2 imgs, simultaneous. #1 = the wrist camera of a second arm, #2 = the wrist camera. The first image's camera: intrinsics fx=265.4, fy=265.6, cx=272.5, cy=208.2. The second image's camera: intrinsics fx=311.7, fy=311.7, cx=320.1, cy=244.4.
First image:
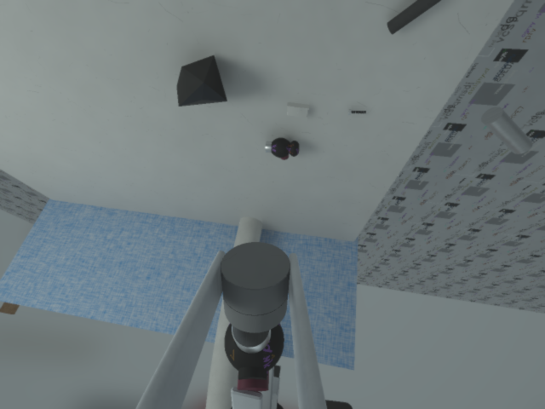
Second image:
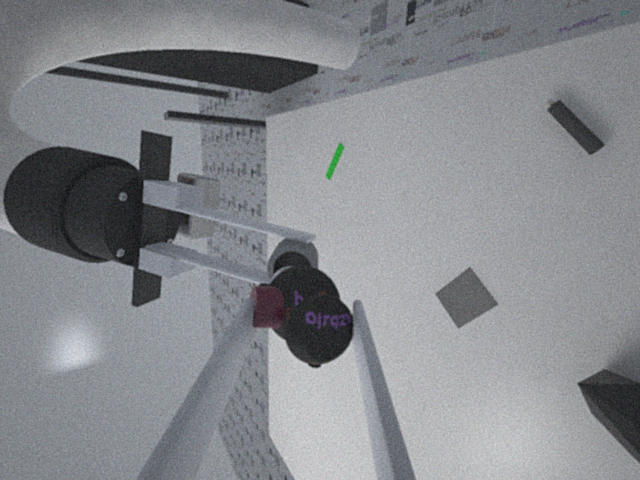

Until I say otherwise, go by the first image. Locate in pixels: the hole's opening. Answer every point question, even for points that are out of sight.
(255, 305)

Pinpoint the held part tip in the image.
(251, 326)

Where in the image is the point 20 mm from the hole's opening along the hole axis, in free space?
(255, 334)

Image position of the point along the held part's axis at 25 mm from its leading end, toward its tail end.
(254, 340)

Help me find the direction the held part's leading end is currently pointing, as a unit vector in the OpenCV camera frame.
[-0.01, -0.64, -0.77]

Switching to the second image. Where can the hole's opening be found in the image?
(292, 270)

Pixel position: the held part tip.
(288, 283)

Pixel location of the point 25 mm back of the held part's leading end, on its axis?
(303, 305)

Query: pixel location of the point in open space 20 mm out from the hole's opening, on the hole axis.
(288, 283)

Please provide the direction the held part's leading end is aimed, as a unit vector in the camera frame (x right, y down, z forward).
[-0.34, -0.24, 0.91]

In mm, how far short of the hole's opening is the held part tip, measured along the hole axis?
14.5 mm

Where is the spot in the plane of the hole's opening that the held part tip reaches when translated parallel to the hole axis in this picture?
(291, 273)

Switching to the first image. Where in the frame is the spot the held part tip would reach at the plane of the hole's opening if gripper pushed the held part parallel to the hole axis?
(250, 305)

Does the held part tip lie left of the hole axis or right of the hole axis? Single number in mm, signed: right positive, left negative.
-2.2

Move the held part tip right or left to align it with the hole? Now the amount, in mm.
2.2 mm right

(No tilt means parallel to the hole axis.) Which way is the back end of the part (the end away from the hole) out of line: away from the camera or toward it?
Away from the camera

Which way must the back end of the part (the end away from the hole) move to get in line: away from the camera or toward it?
Toward it

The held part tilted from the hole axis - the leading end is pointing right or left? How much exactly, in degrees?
4 deg left

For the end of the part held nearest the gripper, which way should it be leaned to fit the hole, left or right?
left
